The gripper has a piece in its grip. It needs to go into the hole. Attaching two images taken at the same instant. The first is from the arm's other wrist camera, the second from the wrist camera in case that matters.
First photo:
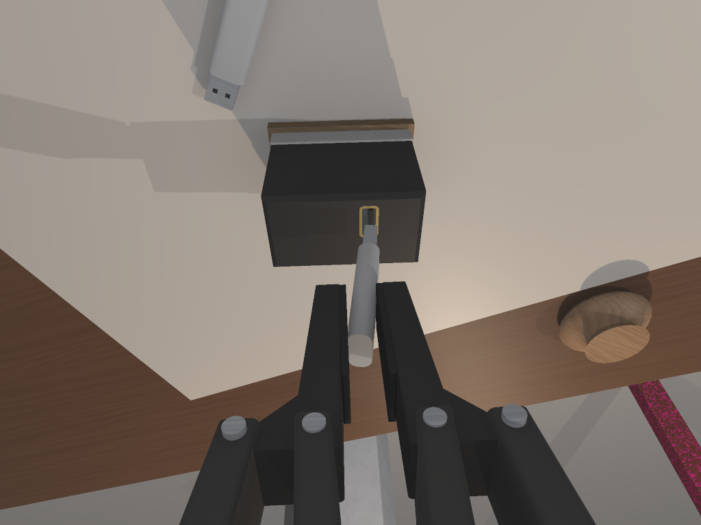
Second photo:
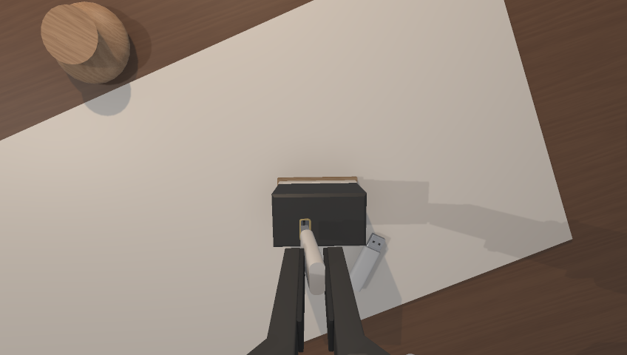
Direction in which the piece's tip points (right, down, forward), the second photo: [-0.14, -0.15, 0.98]
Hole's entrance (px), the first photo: (368, 222)
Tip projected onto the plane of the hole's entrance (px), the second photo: (304, 229)
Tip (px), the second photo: (304, 234)
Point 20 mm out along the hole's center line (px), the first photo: (372, 256)
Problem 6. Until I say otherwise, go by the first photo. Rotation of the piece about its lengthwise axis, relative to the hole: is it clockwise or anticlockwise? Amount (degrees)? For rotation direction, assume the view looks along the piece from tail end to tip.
Anticlockwise, 1°
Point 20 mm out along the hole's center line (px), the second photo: (304, 241)
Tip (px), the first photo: (370, 237)
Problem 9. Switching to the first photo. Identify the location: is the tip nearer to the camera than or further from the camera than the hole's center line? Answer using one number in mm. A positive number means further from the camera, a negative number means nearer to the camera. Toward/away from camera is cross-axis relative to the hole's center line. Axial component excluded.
0
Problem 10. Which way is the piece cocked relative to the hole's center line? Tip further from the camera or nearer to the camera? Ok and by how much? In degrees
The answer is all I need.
Further, 1°
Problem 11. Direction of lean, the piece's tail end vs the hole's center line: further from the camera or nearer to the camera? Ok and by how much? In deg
Nearer, 1°
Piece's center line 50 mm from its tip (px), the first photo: (360, 347)
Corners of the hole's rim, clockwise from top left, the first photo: (362, 208), (376, 208), (375, 234), (362, 235)
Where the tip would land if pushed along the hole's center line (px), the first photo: (369, 222)
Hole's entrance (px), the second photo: (305, 229)
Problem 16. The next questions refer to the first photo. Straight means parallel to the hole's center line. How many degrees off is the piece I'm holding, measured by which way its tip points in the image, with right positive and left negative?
7°
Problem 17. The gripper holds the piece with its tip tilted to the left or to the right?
The tip is tilted to the right.
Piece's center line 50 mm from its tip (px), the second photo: (317, 277)
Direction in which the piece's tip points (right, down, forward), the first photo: [0.09, -0.66, 0.74]
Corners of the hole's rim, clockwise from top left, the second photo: (300, 220), (309, 220), (309, 239), (301, 239)
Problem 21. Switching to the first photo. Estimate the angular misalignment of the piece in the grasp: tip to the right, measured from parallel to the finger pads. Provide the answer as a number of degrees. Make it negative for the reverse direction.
7
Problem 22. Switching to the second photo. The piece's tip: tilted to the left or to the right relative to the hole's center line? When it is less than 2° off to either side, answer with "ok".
Left
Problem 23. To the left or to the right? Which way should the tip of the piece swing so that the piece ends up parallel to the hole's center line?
Right
